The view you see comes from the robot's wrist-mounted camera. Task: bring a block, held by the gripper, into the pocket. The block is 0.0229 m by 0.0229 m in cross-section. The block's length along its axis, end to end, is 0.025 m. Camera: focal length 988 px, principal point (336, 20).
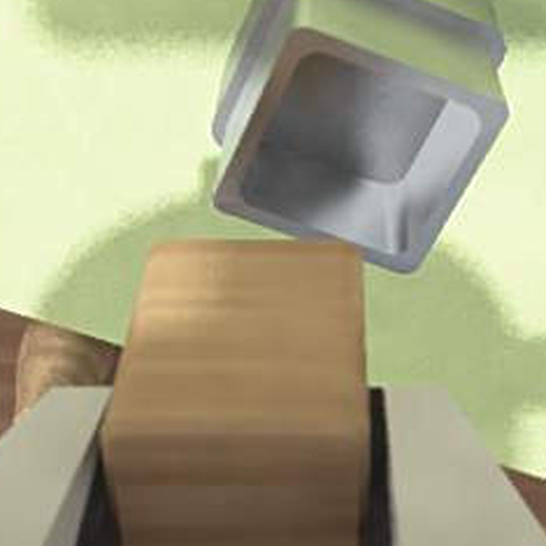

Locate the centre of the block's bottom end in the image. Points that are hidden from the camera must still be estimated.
(259, 316)
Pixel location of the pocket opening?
(357, 158)
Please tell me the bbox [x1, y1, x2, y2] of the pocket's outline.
[232, 45, 489, 259]
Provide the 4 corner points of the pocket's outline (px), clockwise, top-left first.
(305, 45), (489, 115), (404, 259), (232, 199)
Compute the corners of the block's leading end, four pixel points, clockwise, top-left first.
(156, 240), (354, 240), (353, 386), (171, 386)
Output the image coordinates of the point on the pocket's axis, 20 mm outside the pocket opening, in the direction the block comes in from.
(361, 269)
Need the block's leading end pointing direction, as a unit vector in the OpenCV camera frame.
[0.00, -0.44, 0.90]
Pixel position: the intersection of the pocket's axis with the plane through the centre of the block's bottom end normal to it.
(360, 242)
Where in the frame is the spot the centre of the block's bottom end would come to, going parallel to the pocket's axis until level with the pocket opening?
(267, 227)
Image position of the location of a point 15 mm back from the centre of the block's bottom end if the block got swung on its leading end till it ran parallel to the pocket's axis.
(248, 426)
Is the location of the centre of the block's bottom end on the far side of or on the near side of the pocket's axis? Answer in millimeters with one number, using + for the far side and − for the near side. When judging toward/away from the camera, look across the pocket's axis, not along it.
10.8
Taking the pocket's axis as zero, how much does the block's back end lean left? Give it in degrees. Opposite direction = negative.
0
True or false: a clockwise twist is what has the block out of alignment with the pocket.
False
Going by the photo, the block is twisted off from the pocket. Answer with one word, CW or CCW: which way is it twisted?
CCW
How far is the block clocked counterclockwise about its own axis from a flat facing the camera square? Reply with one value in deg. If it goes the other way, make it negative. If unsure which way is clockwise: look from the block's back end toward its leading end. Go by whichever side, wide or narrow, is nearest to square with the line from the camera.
6
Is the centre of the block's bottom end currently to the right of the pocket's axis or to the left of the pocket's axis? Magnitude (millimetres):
10.7 mm left
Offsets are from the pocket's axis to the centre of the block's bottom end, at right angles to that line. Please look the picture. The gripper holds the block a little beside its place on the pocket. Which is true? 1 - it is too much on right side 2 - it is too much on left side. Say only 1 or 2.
2
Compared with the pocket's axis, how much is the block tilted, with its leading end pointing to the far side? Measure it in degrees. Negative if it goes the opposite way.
0
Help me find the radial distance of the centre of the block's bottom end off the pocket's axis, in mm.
15.2
